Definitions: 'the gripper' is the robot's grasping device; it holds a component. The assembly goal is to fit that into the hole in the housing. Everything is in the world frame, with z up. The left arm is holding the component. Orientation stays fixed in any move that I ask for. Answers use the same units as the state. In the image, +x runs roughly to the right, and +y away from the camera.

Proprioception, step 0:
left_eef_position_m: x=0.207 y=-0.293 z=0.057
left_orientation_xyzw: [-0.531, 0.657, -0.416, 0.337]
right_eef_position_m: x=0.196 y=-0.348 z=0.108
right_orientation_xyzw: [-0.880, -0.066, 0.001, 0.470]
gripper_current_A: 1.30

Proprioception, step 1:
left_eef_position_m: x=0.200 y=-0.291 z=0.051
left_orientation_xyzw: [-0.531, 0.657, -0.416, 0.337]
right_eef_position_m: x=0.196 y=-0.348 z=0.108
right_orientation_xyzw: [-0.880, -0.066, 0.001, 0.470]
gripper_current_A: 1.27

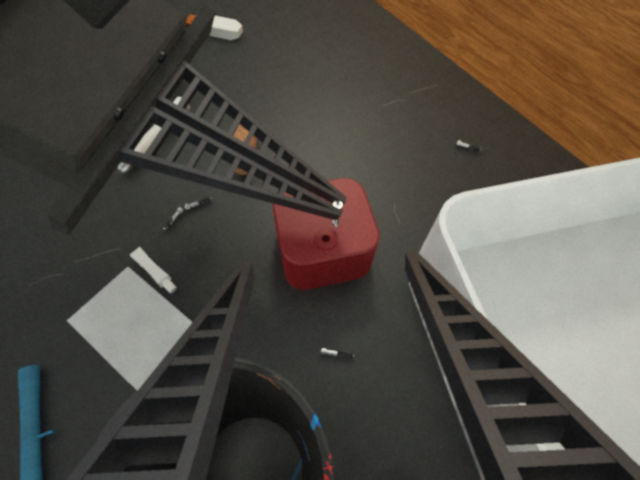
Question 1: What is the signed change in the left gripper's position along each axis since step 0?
x=-0.007 y=0.002 z=-0.006
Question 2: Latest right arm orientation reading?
[-0.880, -0.066, 0.001, 0.470]
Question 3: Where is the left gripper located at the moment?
x=0.200 y=-0.291 z=0.051
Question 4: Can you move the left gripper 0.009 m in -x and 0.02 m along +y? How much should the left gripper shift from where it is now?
x=-0.009 y=0.020 z=0.000
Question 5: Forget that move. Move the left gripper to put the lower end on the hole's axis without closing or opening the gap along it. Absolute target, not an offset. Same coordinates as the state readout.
x=0.196 y=-0.298 z=0.051
